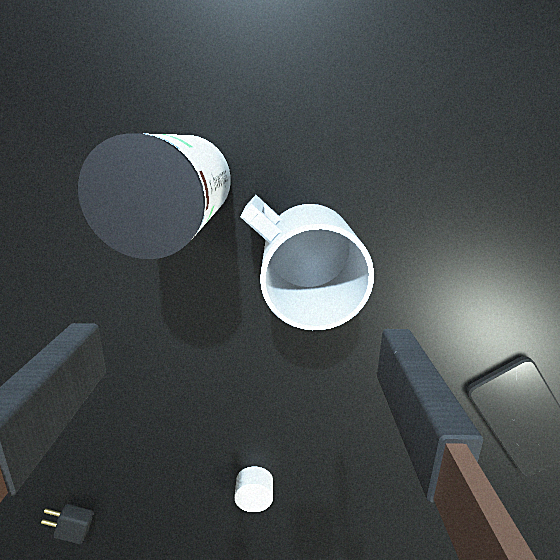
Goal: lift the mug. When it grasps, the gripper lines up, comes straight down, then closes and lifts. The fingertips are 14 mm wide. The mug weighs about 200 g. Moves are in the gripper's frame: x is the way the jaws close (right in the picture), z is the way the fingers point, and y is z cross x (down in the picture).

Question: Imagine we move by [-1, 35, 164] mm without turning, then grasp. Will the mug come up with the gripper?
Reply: Yes.
